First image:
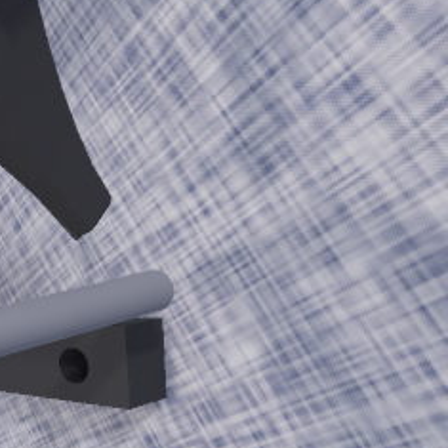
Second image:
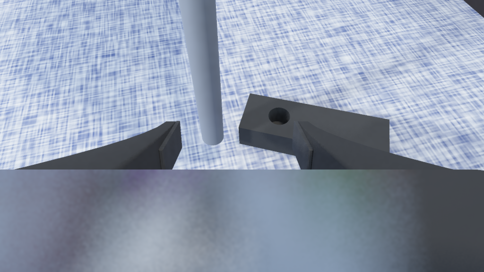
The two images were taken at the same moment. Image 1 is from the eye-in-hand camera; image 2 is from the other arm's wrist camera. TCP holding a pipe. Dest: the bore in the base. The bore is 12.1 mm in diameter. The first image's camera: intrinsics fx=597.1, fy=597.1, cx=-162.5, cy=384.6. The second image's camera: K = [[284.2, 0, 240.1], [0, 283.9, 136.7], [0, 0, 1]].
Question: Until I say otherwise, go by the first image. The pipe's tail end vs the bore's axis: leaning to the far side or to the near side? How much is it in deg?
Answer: Far side, 2.3 deg
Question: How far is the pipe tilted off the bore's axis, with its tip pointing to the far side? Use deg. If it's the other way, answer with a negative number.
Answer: -2.3
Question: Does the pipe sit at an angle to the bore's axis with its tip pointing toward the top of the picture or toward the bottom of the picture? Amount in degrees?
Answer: Up, 2.2 deg
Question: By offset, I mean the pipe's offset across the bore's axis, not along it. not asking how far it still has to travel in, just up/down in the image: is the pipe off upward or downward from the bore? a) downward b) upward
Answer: b
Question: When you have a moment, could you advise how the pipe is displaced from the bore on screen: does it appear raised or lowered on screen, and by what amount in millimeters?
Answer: Raised, 16 mm
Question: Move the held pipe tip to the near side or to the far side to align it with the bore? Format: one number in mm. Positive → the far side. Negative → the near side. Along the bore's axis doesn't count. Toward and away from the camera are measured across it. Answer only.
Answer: 36
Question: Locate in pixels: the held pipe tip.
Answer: (154, 290)
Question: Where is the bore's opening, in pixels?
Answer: (73, 365)
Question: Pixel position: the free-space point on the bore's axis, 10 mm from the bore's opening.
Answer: (51, 371)
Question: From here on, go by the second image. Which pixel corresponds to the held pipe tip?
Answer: (212, 136)
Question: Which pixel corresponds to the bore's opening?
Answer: (279, 116)
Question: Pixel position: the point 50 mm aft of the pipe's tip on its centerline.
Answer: (204, 63)
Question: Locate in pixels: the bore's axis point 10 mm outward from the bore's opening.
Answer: (280, 104)
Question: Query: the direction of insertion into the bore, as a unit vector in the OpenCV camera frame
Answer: [0.03, 0.54, 0.84]
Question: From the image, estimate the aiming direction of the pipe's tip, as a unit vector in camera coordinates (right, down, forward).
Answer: [-0.01, 0.57, 0.82]
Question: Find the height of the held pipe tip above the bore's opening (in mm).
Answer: 2 mm
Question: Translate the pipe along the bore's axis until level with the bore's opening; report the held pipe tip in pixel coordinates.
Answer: (213, 138)
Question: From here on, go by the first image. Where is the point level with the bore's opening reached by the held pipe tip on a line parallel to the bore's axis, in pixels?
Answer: (158, 289)
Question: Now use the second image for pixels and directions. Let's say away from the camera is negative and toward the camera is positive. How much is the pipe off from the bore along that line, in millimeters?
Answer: +14 mm
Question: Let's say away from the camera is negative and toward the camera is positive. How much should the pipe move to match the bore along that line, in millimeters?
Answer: -14 mm
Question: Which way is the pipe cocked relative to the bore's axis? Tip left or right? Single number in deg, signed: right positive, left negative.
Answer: -2.4
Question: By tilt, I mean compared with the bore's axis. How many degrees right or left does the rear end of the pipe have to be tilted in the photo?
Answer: 2.4° left.
